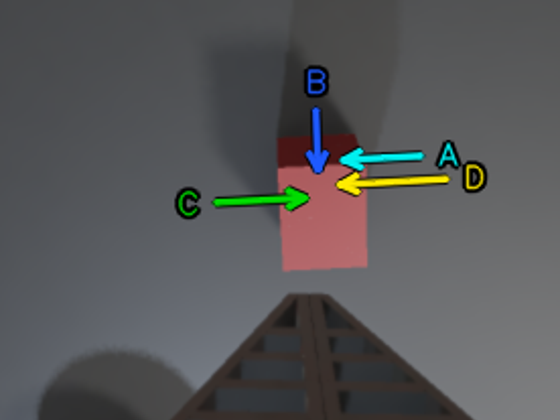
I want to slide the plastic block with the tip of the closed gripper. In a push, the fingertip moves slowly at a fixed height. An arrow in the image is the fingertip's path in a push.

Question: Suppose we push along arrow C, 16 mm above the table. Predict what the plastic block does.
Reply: It slides along with almost no turn.

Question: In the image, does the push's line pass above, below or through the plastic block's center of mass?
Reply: Through it

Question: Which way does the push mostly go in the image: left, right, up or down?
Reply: right

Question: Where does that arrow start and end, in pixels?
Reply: From [216, 202] to [304, 197]
